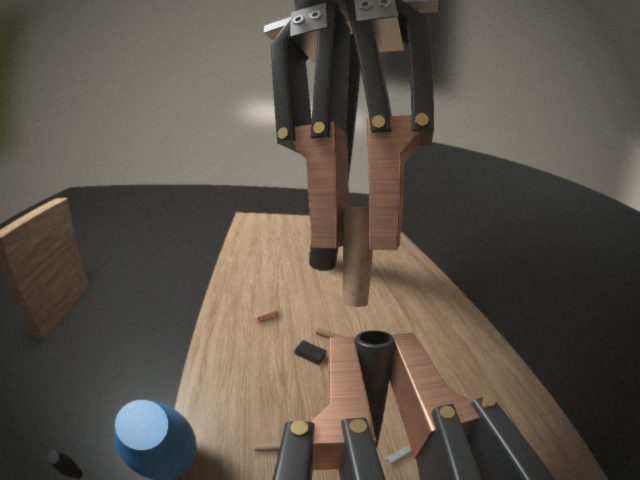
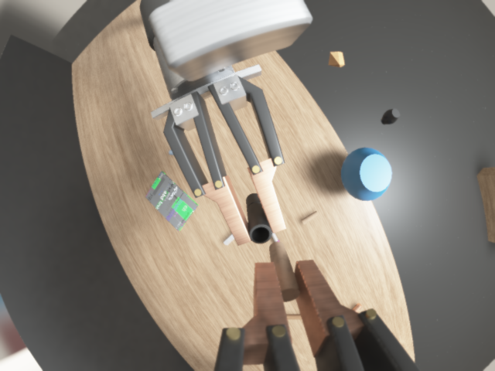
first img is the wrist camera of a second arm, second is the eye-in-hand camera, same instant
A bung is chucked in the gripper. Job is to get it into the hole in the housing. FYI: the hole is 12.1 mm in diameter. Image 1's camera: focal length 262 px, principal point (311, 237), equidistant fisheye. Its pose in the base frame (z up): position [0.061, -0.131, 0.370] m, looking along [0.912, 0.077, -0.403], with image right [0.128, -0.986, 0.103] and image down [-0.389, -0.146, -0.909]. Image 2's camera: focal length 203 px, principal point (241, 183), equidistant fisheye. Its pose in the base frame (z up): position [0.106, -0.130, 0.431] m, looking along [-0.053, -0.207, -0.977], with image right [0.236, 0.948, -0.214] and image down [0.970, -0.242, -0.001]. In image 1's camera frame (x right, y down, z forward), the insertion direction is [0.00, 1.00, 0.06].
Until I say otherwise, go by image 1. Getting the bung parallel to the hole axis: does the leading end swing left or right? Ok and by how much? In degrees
Right, 1 degree
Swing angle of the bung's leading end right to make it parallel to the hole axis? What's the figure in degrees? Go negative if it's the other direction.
1
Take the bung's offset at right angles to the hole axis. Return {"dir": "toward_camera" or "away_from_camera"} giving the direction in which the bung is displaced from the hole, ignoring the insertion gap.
{"dir": "away_from_camera"}
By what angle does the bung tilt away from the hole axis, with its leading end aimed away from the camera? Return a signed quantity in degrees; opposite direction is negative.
-7
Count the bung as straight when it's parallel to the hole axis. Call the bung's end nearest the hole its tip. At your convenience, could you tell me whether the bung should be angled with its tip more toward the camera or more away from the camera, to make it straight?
Away
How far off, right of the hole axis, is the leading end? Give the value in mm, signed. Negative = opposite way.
-8.4
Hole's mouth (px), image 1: (374, 337)
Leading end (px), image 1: (355, 304)
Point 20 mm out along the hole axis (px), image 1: (377, 288)
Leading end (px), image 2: (276, 247)
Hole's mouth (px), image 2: (260, 234)
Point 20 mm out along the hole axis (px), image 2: (264, 252)
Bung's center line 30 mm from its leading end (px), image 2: (285, 284)
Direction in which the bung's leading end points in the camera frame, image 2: [-0.02, -0.40, 0.92]
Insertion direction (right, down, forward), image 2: [-0.01, -0.29, 0.96]
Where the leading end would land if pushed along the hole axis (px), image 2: (273, 236)
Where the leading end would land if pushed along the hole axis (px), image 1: (354, 333)
